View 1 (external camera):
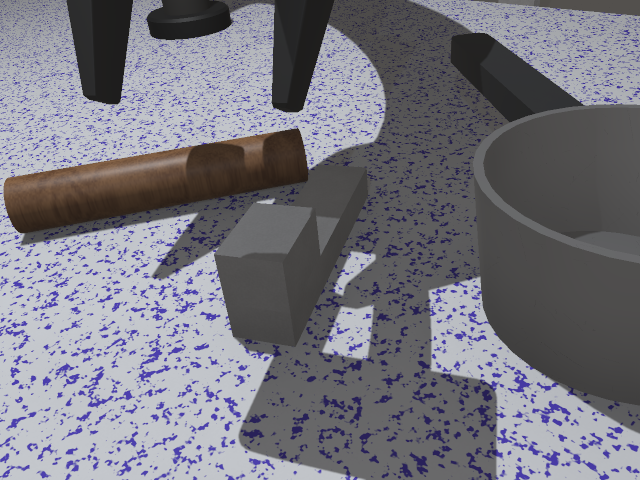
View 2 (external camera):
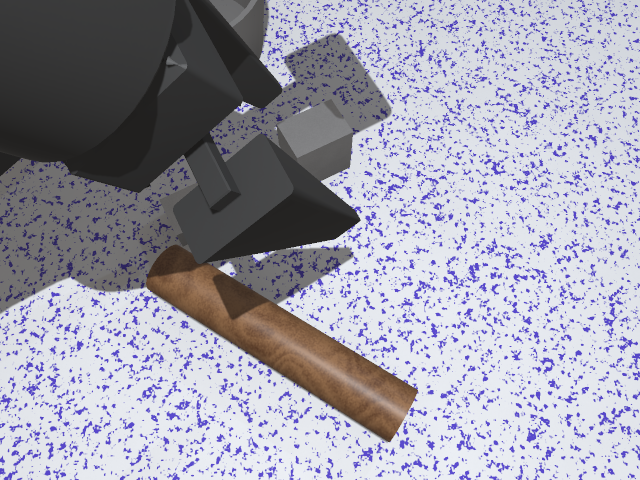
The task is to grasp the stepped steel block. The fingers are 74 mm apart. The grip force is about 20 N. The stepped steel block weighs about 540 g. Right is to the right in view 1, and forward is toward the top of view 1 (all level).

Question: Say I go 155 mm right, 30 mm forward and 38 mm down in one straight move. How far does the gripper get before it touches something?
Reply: About 86 mm
